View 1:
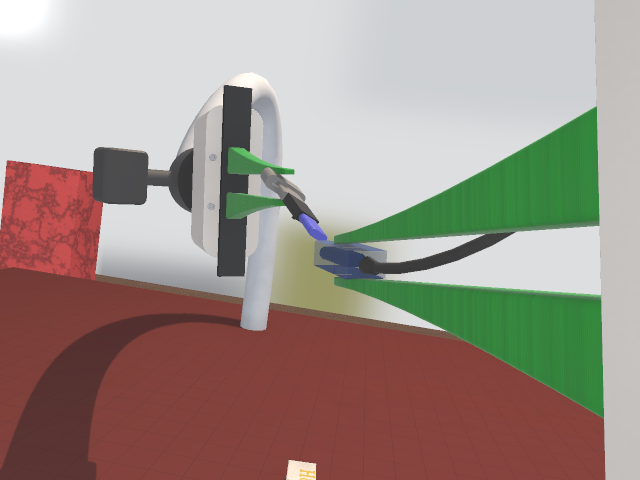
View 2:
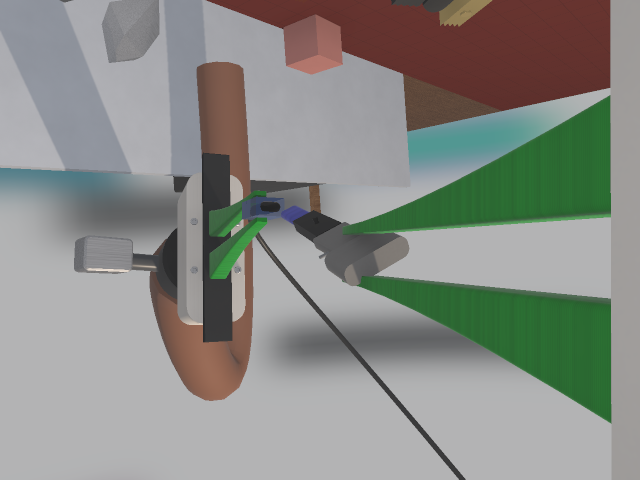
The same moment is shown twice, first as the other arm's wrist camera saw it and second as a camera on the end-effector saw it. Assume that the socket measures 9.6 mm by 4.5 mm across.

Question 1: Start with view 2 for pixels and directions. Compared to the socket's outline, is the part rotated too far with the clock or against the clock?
against

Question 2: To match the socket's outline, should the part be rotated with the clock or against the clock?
with

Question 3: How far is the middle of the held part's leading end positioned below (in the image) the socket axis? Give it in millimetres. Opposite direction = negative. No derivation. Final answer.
5

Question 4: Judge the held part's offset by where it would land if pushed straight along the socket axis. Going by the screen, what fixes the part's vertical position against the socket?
Bring it higher

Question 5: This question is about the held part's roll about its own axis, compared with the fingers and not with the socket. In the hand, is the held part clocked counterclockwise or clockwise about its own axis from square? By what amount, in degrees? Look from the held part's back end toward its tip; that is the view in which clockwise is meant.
30° counterclockwise

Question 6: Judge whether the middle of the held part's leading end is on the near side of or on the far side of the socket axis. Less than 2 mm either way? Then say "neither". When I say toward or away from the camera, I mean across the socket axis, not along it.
neither

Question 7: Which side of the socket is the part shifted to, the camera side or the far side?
The far side, 1 mm.
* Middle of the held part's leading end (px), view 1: [318, 235]
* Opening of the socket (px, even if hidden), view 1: [332, 252]
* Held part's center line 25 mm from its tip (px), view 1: [303, 214]
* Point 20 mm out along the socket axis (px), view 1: [313, 246]
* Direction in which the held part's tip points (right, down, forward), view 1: [0.28, 0.38, -0.88]
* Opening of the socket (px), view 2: [270, 206]
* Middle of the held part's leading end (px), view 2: [289, 211]
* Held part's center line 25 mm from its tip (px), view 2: [312, 224]
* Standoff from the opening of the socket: 21 mm
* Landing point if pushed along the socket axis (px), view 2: [274, 215]
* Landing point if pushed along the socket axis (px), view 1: [338, 241]

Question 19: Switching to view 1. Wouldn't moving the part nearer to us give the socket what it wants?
Yes

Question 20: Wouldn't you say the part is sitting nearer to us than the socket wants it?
No
